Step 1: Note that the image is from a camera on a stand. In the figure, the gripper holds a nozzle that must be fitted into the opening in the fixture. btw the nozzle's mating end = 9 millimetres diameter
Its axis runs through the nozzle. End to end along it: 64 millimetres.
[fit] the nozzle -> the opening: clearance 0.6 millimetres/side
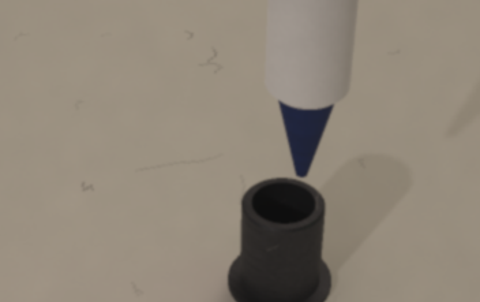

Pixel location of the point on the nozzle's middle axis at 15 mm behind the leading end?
(307, 90)
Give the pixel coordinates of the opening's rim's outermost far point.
(284, 182)
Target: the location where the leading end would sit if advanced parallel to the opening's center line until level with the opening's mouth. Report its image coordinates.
(298, 229)
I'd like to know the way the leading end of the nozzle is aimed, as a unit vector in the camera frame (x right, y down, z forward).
[-0.05, 0.71, 0.70]
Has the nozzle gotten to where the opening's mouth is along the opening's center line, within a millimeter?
no
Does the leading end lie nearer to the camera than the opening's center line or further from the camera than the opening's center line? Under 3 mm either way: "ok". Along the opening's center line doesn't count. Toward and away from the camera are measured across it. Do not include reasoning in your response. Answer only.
nearer
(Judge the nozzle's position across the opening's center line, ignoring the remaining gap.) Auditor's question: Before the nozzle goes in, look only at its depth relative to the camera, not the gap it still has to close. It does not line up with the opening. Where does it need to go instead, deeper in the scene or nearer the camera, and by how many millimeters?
Deeper in the scene, 6.3 mm
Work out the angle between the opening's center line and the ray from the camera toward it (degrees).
50
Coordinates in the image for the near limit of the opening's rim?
(282, 223)
